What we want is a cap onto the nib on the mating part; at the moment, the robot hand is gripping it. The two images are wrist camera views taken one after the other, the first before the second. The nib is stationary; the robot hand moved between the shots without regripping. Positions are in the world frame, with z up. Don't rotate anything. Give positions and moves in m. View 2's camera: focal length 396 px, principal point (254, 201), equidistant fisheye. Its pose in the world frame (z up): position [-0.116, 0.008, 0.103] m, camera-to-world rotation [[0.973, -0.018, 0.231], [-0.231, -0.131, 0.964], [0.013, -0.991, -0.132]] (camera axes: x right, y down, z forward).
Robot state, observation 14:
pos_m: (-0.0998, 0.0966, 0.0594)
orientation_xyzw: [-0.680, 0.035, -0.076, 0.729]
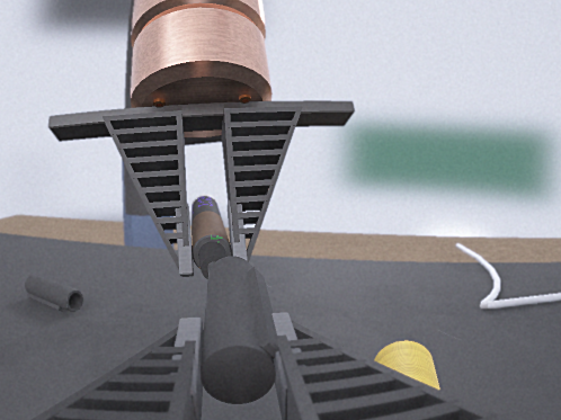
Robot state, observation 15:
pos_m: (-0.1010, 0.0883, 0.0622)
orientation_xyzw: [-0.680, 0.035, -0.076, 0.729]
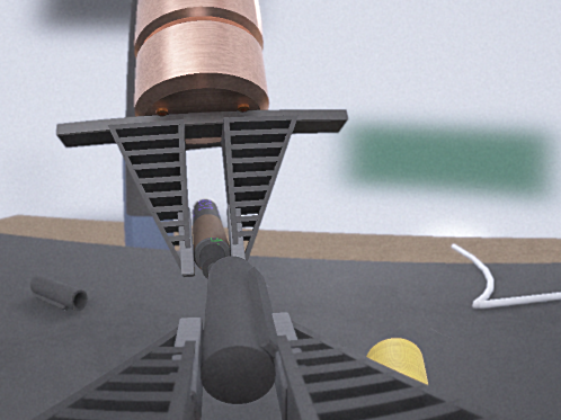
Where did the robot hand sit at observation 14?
(-0.0998, 0.0966, 0.0594)
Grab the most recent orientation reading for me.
[-0.680, 0.035, -0.076, 0.729]
